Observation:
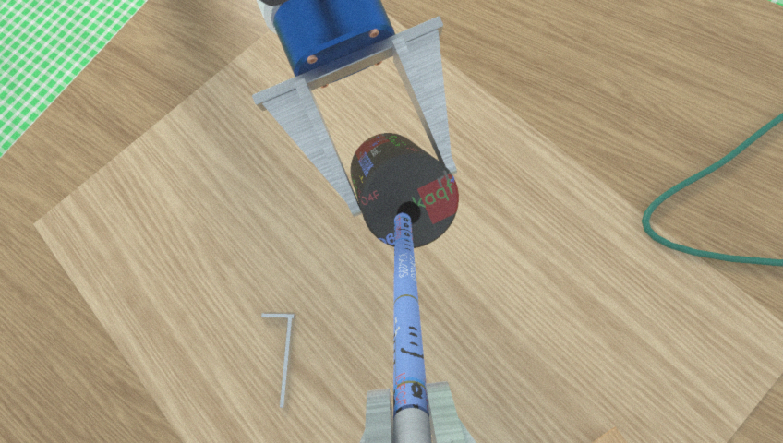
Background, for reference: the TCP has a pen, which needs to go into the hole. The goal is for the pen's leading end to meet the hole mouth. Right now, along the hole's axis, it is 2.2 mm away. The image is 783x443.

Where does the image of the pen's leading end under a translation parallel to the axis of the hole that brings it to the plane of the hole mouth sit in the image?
[401, 211]
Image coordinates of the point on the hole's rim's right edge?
[420, 212]
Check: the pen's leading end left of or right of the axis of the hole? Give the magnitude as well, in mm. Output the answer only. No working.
Left, 3.8 mm
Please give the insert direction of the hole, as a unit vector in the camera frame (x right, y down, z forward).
[-0.17, -0.32, 0.93]
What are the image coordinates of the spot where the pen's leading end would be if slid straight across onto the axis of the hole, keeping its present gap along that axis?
[409, 214]
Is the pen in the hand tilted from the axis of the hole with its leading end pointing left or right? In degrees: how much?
Right, 9.8°
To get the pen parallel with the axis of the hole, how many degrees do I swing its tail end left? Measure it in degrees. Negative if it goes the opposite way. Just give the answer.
-9.8
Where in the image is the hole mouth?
[408, 213]
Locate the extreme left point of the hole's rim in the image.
[397, 214]
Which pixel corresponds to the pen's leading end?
[402, 213]
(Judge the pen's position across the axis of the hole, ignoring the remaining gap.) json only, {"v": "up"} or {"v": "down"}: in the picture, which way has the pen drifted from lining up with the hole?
{"v": "up"}
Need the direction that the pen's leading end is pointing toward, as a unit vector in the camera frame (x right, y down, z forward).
[0.00, -0.37, 0.93]
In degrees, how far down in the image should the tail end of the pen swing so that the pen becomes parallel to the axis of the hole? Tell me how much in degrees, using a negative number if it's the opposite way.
-2.5
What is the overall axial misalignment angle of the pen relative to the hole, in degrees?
10.1°
